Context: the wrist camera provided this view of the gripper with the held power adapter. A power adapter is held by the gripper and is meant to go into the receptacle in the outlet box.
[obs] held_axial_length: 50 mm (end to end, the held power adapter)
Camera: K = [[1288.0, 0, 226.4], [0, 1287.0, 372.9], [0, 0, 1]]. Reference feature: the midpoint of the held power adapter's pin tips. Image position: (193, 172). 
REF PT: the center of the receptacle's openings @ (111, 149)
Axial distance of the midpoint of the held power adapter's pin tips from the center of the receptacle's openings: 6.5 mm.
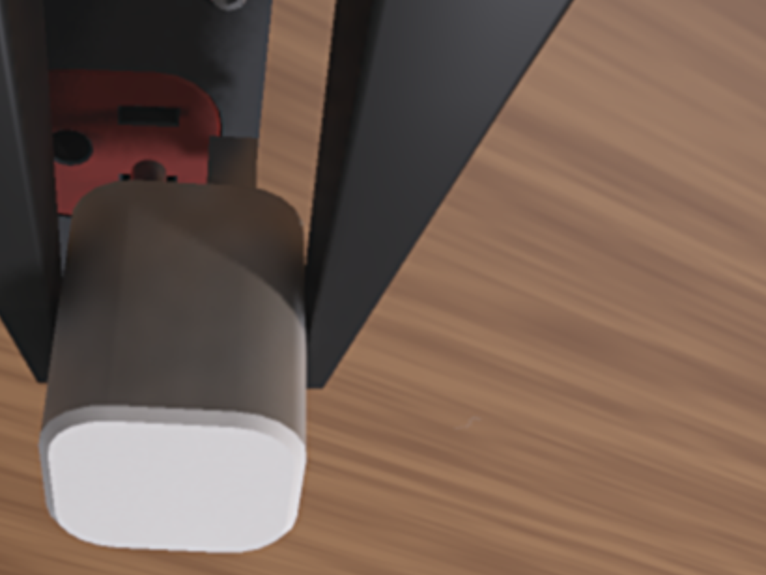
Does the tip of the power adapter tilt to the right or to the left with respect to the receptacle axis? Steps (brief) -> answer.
Tip at (193, 172)
50 mm back along its center line: (171, 489)
If it were straight, that would be at (187, 491)
The difference has a component of 16.3 px to the left
At about 9.03 px/mm, that's 16.3 / 9.03 = 1.8 mm
Its tail end leans asin(1.8 / 50) = 2° that way, so its tip points to the right
Final answer: Right
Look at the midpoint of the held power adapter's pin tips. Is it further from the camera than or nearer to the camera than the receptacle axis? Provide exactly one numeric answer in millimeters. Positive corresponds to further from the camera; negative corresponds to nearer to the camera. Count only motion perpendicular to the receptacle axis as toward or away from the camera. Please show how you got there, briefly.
Tip at (193, 172), receptacle at (111, 149)
Gap along the axis ≈ 6.5 mm
Pushed straight in, it lands at (193, 138)
Its miss has a component of 15.6 px nearer to the camera
Scale that way ≈ 5.36 px/mm
Offset = 15.6 / 5.36 = 2.9 mm
Final answer: -2.9
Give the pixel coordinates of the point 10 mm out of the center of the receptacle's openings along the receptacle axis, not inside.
(107, 201)
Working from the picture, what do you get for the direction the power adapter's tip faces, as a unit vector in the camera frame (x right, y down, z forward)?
[0.03, -0.80, 0.60]
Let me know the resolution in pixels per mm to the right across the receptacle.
7.3
